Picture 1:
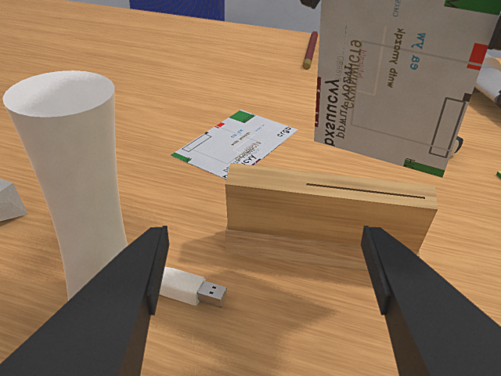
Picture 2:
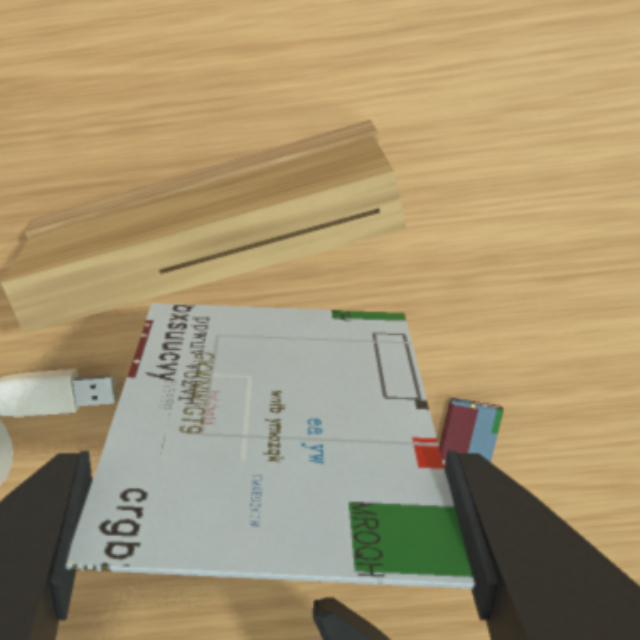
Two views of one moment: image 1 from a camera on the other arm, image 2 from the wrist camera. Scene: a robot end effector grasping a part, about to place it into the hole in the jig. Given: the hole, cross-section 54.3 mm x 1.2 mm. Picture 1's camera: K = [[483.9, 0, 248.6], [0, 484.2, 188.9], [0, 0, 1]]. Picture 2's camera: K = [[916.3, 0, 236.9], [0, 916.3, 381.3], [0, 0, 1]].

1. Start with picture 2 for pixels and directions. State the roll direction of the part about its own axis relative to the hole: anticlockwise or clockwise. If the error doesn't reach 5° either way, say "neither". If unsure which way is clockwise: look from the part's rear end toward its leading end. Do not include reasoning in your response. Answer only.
Clockwise
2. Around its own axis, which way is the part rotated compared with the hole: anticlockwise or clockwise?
Clockwise
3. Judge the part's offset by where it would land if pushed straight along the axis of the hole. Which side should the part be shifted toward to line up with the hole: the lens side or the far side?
the lens side
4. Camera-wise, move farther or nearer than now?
Nearer
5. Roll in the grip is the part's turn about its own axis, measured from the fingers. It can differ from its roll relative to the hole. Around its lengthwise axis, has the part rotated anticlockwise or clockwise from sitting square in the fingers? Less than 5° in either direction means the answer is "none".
none
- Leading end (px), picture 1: [375, 158]
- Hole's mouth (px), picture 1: [364, 190]
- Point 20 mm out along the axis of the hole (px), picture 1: [373, 160]
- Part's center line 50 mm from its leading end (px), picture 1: [395, 52]
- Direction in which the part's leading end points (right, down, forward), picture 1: [0.06, 0.66, 0.75]
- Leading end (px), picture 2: [277, 309]
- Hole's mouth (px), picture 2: [267, 241]
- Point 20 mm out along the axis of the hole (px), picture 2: [270, 271]
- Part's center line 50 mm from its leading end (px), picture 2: [272, 433]
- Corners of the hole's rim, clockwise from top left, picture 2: [162, 268], [374, 209], [375, 214], [164, 273]
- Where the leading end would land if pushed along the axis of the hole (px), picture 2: [272, 264]
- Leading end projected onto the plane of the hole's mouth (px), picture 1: [364, 200]
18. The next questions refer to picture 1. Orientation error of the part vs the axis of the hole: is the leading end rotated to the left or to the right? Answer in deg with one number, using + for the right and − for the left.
3
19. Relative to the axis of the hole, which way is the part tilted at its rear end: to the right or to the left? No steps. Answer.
Left
